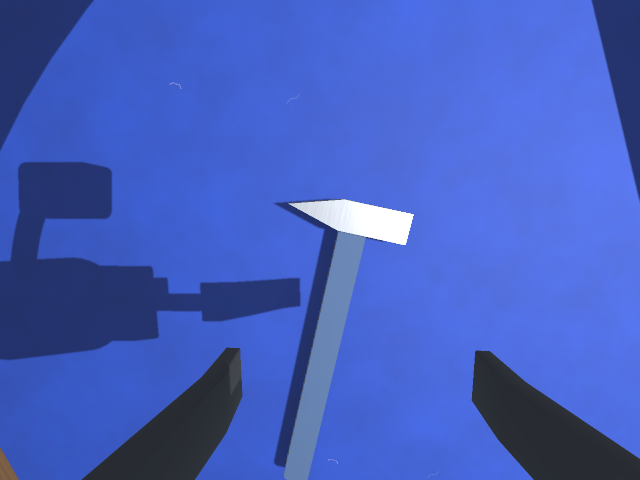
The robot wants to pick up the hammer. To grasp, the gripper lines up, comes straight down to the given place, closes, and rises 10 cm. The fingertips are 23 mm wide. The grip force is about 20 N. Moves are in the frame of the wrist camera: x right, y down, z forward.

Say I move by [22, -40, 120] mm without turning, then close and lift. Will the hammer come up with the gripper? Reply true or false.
true
